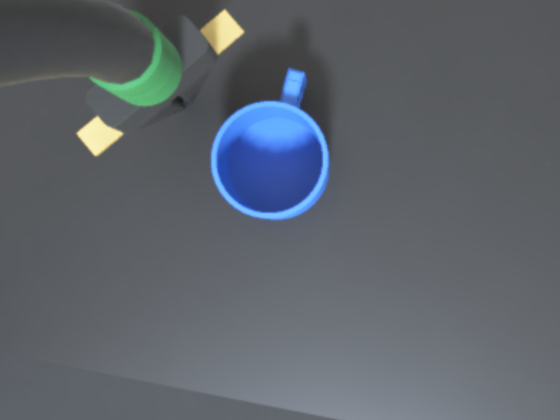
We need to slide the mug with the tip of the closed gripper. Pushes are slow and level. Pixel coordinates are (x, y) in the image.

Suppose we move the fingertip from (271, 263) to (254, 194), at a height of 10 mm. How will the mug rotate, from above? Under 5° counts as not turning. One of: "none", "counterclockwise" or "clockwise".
clockwise

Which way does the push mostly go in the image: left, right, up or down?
up
